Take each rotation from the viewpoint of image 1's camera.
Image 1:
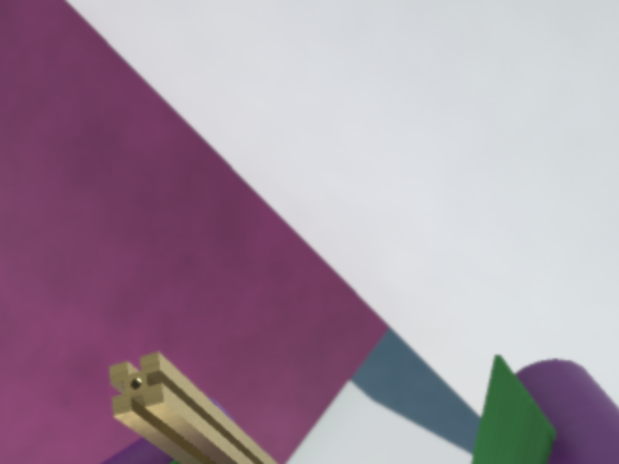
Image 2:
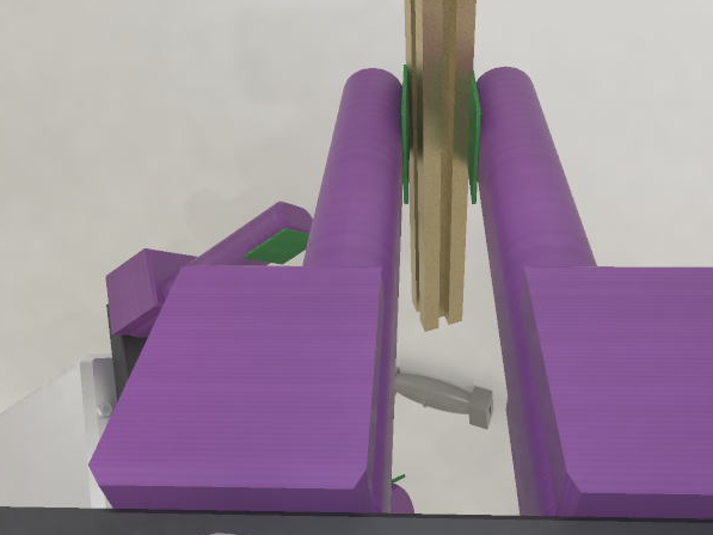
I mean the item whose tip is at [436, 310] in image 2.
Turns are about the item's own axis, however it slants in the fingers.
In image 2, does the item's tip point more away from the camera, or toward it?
away
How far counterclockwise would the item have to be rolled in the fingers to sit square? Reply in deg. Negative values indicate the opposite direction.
20
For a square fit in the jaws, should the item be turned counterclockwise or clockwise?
counterclockwise
